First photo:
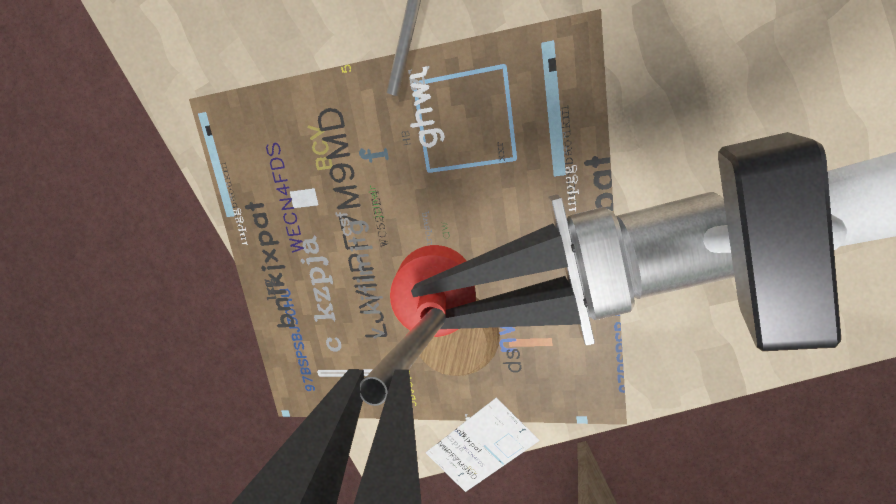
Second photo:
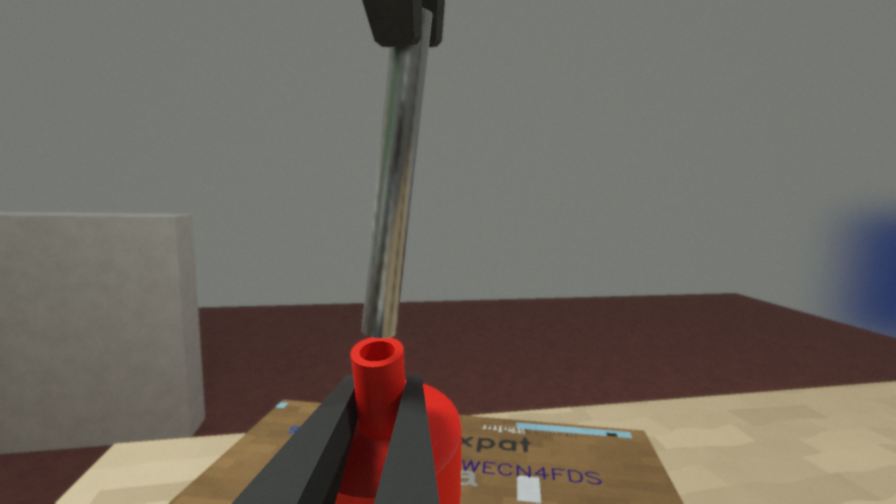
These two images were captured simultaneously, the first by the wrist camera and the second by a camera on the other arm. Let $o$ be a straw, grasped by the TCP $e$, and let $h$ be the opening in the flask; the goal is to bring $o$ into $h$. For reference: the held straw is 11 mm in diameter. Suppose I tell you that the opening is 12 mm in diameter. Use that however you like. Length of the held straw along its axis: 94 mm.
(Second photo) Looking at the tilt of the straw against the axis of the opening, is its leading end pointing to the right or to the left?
left
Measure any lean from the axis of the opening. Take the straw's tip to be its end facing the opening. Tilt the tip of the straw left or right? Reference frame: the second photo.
Right
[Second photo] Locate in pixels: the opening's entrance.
(377, 350)
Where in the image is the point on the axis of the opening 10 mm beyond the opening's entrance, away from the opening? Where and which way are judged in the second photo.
(375, 325)
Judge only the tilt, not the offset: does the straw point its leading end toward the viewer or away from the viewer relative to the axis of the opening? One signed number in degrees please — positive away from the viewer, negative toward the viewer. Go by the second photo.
-8.0
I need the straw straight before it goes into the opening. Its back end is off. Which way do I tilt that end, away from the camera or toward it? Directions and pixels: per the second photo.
Toward the camera.
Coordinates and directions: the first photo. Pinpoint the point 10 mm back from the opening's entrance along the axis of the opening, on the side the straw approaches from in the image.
(429, 322)
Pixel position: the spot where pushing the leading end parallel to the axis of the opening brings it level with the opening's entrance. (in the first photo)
(436, 310)
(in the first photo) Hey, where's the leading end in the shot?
(436, 317)
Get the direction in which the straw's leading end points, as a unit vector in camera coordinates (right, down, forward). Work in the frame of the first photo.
[0.19, -0.15, 0.97]
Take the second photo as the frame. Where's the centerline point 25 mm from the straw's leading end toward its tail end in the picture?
(387, 255)
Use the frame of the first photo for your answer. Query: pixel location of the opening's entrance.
(430, 316)
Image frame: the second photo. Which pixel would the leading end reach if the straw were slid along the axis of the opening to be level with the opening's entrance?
(381, 359)
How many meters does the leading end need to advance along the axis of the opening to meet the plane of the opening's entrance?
0.0108 m
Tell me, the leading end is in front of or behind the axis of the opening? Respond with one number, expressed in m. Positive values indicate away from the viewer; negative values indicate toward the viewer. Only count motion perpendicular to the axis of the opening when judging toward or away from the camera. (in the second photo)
-0.0051
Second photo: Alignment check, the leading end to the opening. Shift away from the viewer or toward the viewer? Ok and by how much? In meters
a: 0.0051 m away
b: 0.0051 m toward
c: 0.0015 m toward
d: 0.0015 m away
a
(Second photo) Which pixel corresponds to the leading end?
(379, 331)
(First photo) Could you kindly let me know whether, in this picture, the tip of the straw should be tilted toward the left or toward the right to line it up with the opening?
The tip should be tilted toward the left.
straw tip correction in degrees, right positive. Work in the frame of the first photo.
-12.1
